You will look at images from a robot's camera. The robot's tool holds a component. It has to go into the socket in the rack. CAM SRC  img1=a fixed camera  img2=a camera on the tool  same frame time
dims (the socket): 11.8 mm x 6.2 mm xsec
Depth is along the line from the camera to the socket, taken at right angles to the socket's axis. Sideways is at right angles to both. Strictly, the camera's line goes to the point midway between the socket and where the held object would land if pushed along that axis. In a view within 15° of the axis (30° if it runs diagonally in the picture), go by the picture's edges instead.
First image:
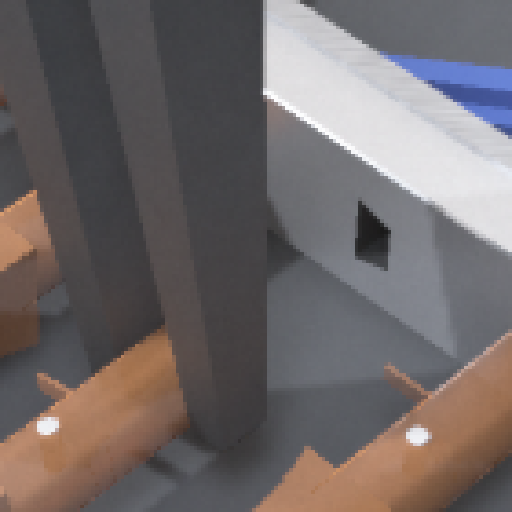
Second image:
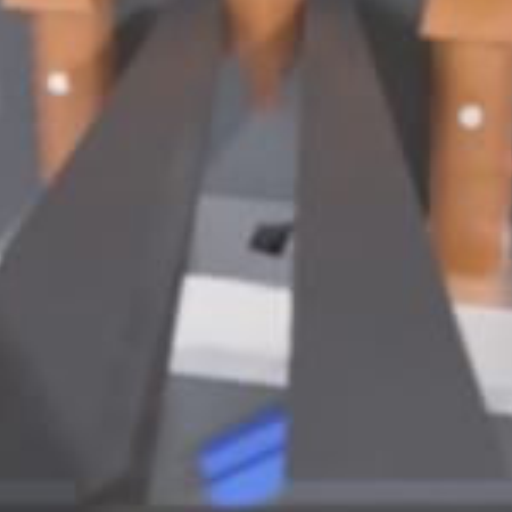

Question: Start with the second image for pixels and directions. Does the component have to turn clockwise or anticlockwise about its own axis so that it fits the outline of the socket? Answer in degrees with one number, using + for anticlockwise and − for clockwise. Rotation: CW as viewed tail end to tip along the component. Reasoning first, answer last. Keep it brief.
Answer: Across its tip, its midline runs from (250, 104) to (282, 104)
Matched to the socket, that would run from (250, 102) to (281, 105)
So it's rolled about 11° anticlockwise
Answer: -11
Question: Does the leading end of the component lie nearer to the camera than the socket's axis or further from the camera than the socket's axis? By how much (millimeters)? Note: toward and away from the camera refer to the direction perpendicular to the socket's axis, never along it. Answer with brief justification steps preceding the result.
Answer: The second image: tip at (266, 104), socket at (270, 238)
The first image: tip at (251, 320), socket at (372, 239)
Let g be the gap along the axis, d the offset away from the second image's camera, and s the offset to the right in the second image
s ≈ -0.4 mm
In the second image it looks 20.7 mm out along the axis: 0.86 g + 0.51 d = 20.7
In the first image it looks -1.0 mm across the axis (down is positive): 0.71 d - 0.7 s = -1.0
Solving: g = 25.1 mm, d = -1.8 mm
Answer: 1.8 mm nearer
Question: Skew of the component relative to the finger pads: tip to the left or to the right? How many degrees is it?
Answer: 0°
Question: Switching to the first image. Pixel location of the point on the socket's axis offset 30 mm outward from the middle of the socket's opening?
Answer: (226, 348)
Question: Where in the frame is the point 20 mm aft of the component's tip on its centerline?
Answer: (148, 397)
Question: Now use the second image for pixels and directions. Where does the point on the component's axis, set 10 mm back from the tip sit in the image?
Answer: (265, 45)
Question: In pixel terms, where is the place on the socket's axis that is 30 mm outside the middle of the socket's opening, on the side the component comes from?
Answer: (268, 70)
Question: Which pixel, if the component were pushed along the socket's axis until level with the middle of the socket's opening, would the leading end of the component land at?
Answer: (268, 243)
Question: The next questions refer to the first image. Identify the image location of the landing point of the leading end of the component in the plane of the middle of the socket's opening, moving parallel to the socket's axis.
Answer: (373, 230)
